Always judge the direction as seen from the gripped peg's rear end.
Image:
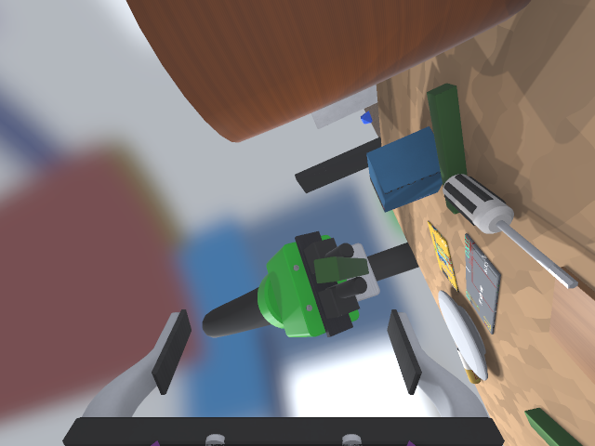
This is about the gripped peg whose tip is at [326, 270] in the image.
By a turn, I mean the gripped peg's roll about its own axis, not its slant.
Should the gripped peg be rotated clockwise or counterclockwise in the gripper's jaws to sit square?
clockwise
